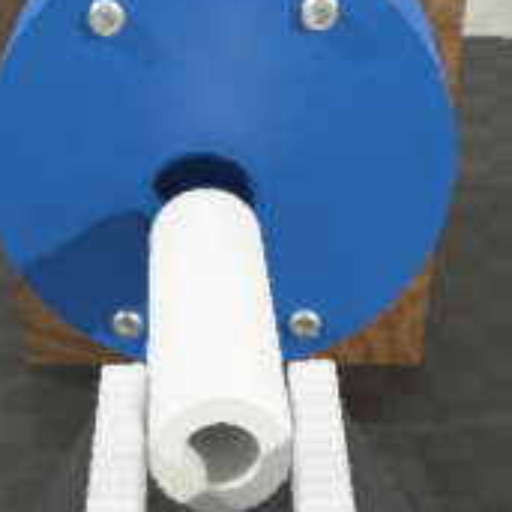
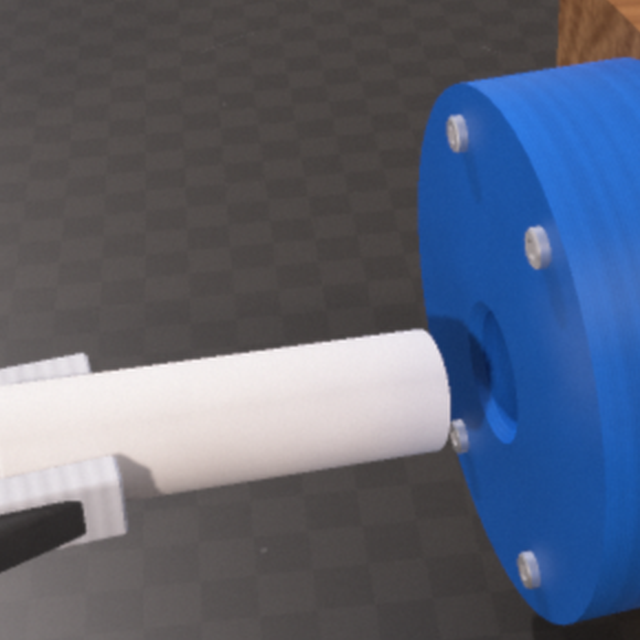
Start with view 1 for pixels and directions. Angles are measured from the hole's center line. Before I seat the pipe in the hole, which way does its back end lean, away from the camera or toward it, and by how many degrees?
Toward the camera, by 7 degrees.
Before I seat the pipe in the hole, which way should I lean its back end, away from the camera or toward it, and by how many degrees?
Away from the camera, by 7 degrees.
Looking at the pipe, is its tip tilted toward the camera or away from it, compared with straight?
away
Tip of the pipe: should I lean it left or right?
Right.
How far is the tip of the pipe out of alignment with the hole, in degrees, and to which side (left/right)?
3 degrees, left
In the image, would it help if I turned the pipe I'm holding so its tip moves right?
Yes
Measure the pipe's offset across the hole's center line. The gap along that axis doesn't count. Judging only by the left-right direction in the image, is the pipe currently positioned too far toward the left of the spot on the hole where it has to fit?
No
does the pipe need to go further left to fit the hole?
yes
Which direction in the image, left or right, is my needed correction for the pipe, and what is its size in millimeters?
Left, 1.3 mm
